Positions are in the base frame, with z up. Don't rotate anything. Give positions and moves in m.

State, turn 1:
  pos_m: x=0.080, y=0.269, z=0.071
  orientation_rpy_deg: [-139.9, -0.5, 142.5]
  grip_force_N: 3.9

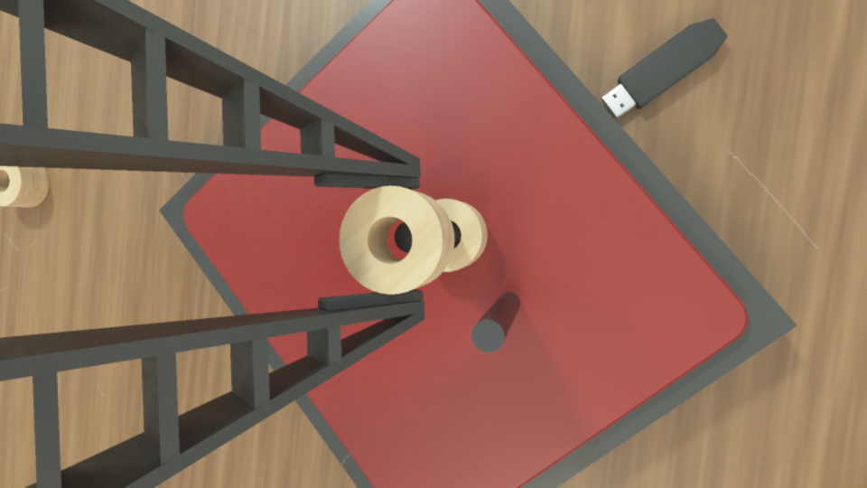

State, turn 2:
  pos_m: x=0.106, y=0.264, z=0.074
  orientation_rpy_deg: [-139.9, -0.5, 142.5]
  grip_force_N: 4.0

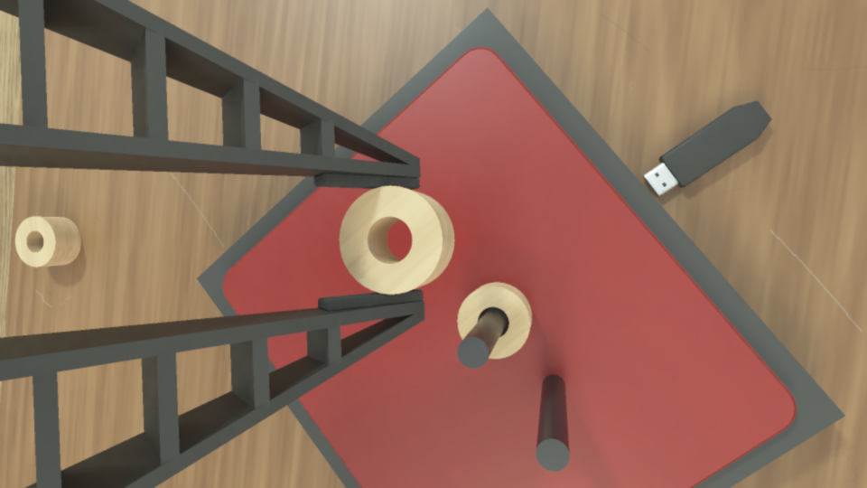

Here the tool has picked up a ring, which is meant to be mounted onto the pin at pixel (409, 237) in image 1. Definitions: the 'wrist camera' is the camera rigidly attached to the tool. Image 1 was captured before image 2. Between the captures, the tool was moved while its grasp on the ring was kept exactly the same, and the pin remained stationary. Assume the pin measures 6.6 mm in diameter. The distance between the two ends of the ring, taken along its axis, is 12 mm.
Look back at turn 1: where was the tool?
x=0.080, y=0.269, z=0.071

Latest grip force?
4.0 N

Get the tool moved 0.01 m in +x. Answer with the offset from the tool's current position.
x=0.010, y=0.000, z=0.000
